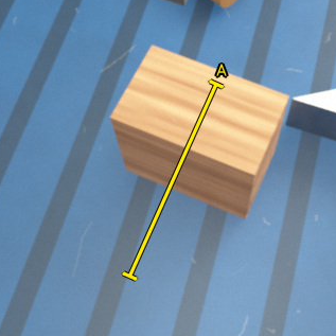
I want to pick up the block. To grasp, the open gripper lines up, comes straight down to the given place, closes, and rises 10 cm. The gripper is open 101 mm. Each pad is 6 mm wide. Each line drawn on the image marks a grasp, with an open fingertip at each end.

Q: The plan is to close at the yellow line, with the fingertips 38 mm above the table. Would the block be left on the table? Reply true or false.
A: false
